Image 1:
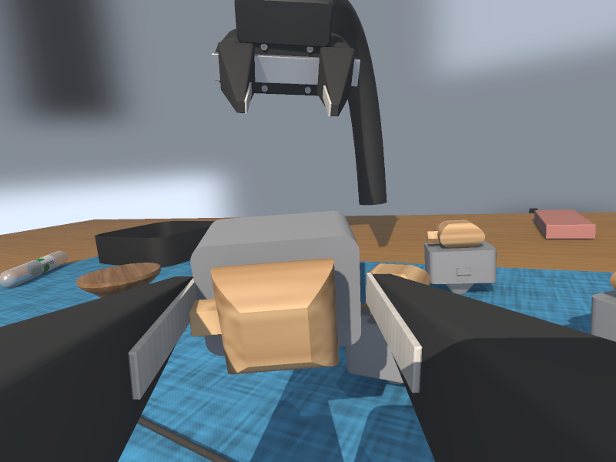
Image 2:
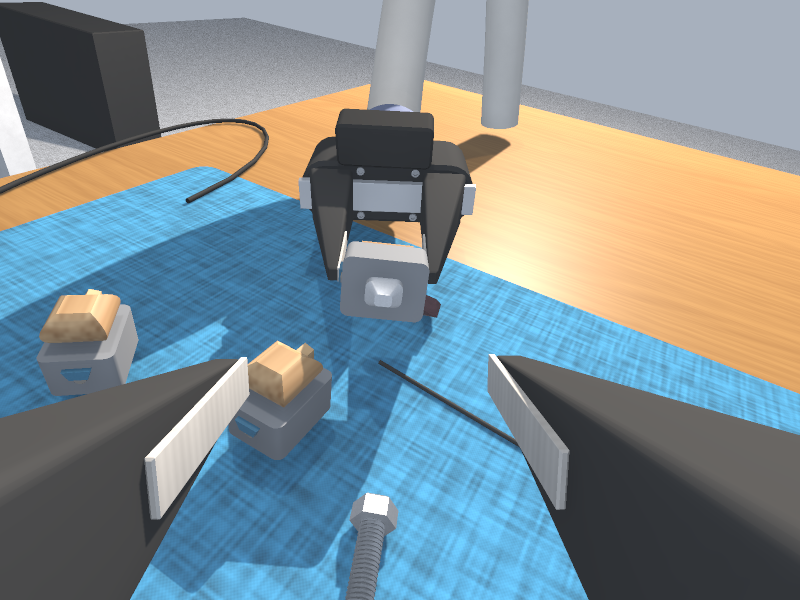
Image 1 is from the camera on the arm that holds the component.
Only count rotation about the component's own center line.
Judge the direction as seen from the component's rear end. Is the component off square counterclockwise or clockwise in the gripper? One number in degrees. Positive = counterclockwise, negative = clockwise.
4
